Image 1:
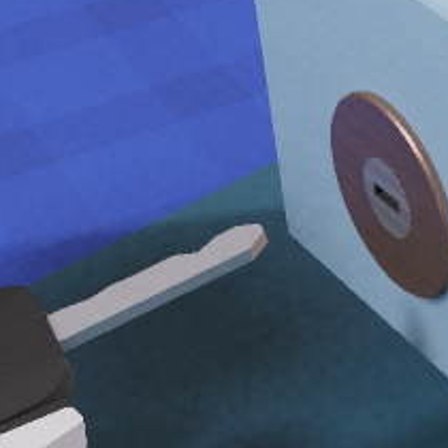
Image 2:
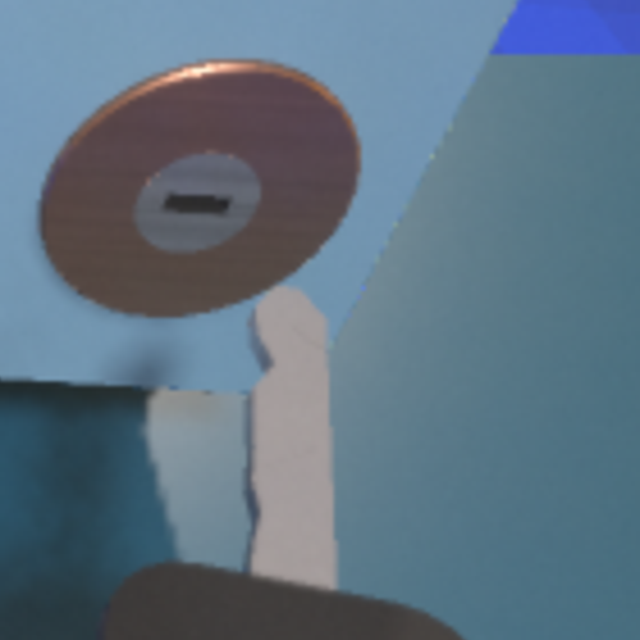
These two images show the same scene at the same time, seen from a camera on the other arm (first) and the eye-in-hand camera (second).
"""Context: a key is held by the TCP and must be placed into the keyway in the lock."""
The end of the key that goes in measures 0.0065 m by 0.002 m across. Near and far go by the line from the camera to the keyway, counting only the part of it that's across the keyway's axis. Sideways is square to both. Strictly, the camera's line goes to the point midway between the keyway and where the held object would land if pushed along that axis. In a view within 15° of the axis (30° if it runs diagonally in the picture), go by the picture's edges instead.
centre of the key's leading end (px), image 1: [263, 232]
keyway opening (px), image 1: [387, 198]
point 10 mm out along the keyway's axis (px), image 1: [327, 223]
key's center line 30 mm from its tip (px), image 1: [63, 329]
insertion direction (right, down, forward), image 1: [0.83, -0.38, 0.41]
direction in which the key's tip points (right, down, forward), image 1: [0.88, -0.44, 0.16]
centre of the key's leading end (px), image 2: [282, 294]
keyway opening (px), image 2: [196, 204]
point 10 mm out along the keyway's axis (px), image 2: [218, 260]
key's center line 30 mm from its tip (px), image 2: [287, 576]
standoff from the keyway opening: 20.8 mm
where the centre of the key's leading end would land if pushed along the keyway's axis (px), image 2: [227, 169]
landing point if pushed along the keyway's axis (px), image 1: [391, 178]

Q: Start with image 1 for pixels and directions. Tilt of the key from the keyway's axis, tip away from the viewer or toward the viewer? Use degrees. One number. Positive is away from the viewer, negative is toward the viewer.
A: -15

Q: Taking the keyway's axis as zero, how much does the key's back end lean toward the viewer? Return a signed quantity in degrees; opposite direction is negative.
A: -15

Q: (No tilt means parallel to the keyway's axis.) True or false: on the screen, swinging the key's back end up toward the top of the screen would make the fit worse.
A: False

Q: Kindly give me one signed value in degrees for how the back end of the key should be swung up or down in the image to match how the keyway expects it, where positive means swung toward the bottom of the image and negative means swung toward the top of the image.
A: -3°

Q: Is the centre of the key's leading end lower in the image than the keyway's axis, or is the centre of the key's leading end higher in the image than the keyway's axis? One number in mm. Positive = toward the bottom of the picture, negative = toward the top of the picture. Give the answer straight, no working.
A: -2.4

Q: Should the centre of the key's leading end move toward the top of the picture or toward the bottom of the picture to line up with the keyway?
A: down

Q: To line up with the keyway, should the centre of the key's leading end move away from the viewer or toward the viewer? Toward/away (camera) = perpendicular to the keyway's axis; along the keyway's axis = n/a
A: away

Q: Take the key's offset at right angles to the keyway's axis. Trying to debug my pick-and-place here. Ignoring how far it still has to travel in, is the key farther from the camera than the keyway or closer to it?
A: Closer

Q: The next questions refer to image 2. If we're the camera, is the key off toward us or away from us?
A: toward us
